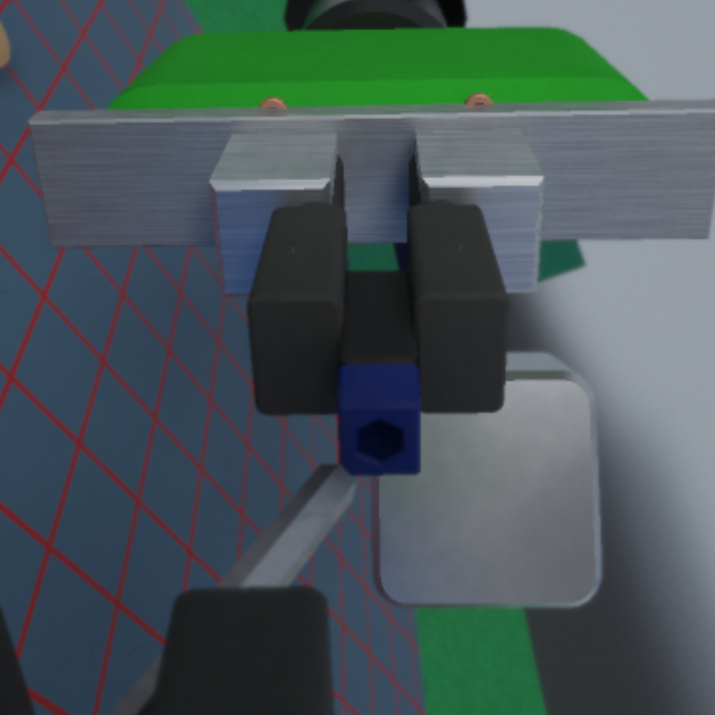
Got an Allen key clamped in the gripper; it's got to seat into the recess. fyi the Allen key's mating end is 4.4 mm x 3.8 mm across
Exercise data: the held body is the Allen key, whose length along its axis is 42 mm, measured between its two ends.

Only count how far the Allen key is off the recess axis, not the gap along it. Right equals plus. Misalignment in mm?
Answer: -4 mm
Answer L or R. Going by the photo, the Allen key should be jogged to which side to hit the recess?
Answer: R
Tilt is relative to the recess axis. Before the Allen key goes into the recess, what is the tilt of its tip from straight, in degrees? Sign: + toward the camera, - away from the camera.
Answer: -4°
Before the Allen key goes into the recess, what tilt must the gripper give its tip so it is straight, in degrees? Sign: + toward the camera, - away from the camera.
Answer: +4°
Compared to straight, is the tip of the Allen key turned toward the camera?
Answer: No
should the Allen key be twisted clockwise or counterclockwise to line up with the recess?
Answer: counterclockwise
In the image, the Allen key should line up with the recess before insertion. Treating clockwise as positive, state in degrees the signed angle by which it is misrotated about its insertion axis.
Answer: +10°
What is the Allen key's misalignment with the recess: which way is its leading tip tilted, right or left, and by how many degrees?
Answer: Right, 26 degrees
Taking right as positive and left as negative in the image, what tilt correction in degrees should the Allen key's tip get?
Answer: -26°
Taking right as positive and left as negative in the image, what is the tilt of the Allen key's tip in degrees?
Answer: 26°
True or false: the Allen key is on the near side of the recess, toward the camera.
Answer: False
